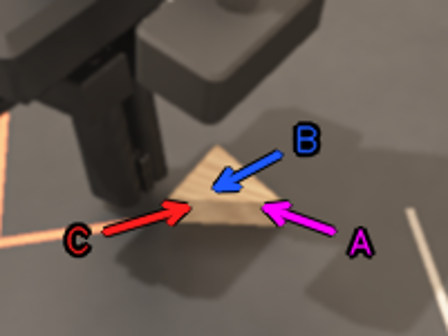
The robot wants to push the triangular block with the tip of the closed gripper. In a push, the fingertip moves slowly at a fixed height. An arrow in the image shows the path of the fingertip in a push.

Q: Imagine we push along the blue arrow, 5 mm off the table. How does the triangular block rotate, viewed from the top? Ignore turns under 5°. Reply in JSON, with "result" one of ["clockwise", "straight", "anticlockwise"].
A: {"result": "anticlockwise"}
